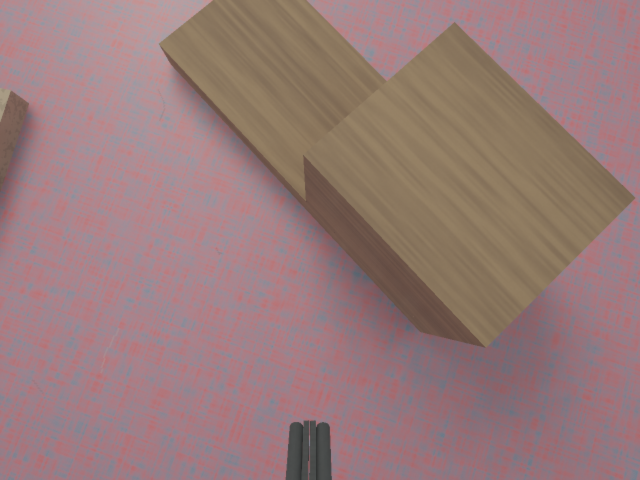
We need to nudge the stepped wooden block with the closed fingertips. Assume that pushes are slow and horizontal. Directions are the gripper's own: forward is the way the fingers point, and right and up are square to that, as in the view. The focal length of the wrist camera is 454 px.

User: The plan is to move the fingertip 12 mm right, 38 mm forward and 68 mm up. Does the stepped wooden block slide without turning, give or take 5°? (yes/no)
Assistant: no
